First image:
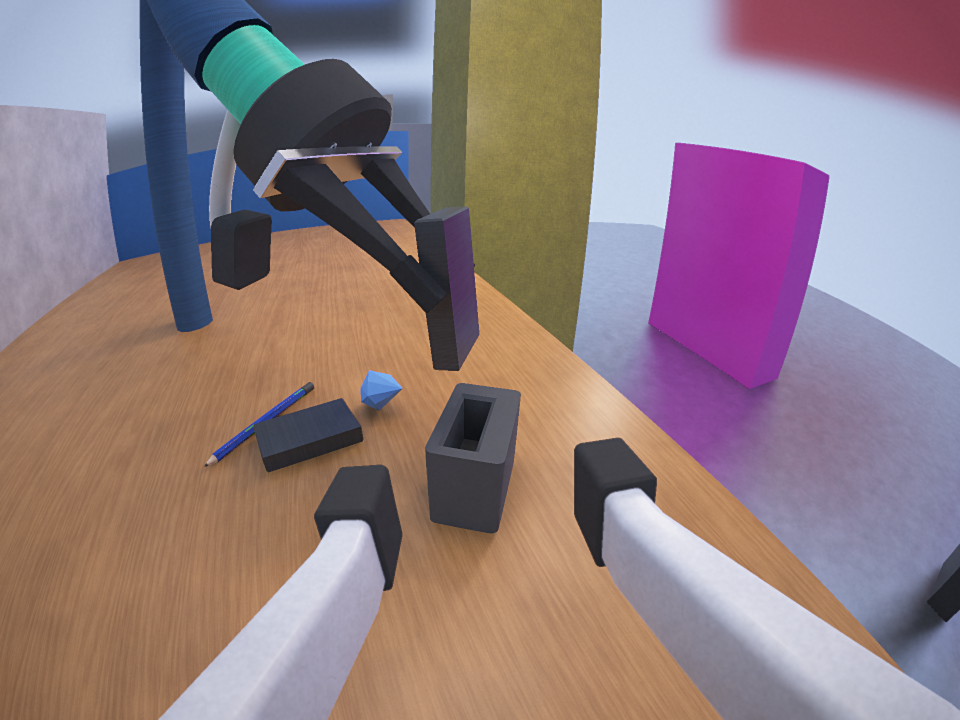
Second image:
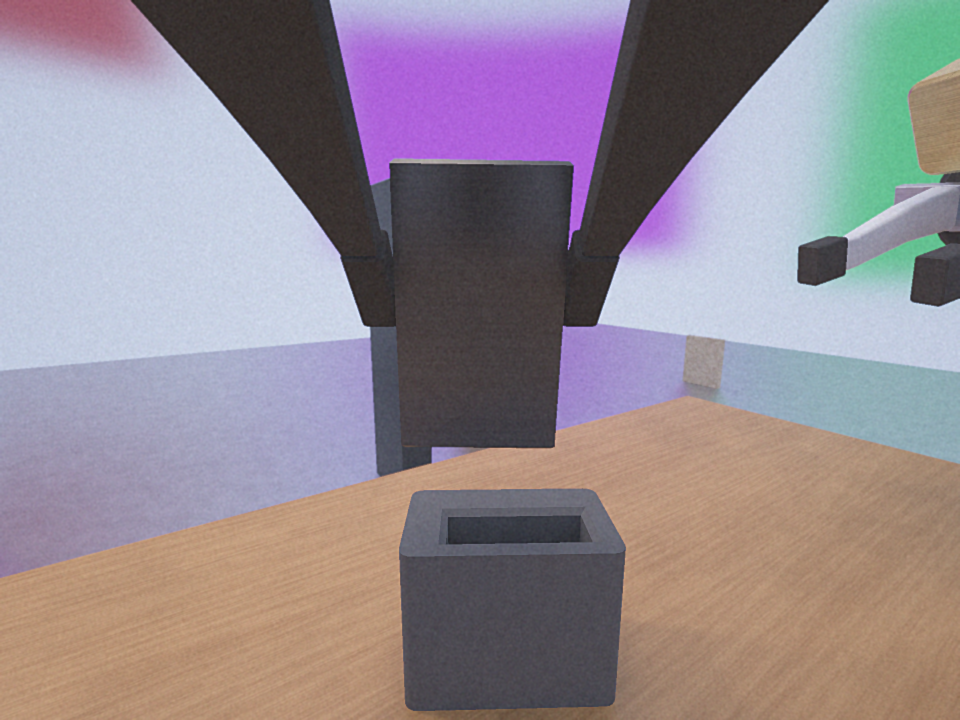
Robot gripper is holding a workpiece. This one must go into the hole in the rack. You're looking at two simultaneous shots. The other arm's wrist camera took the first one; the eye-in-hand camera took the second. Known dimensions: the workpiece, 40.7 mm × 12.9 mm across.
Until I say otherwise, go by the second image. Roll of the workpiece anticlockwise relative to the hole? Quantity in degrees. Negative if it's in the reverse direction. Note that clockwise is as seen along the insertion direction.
-1

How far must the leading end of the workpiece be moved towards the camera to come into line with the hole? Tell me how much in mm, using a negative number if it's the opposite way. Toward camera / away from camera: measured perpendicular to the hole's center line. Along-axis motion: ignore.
-10.2

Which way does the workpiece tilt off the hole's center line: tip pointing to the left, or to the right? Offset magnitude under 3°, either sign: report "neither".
neither

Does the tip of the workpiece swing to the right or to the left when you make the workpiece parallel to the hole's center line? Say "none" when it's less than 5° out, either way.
none

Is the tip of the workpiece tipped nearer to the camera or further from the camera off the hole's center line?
further

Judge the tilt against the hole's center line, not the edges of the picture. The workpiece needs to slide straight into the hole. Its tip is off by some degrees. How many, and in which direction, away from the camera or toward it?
6 degrees, away from the camera.

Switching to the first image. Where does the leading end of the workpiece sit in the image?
(458, 352)

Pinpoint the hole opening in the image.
(469, 419)

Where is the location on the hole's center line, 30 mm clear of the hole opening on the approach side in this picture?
(470, 370)

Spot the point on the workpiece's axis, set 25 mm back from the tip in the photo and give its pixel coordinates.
(453, 306)

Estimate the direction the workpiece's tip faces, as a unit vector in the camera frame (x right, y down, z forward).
[0.08, 0.88, 0.47]

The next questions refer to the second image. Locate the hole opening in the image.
(517, 524)

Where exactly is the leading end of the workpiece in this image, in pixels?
(478, 438)

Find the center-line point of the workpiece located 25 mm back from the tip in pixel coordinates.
(479, 352)

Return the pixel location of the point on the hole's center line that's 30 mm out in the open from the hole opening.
(518, 433)

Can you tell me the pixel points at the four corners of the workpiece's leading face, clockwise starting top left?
(411, 428), (544, 430), (550, 448), (405, 446)

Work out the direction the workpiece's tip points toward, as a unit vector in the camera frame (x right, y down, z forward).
[-0.01, 0.95, 0.31]

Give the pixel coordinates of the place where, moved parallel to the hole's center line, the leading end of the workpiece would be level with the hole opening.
(478, 542)

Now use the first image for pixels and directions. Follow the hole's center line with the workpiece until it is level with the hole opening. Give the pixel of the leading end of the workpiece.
(458, 404)

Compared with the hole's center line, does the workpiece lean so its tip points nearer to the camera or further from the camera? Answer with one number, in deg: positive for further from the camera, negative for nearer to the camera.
-1

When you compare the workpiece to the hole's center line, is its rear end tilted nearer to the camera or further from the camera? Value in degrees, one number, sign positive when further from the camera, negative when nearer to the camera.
1

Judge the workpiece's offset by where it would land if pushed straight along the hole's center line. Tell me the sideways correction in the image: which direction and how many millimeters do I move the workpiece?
Right, 6.2 mm
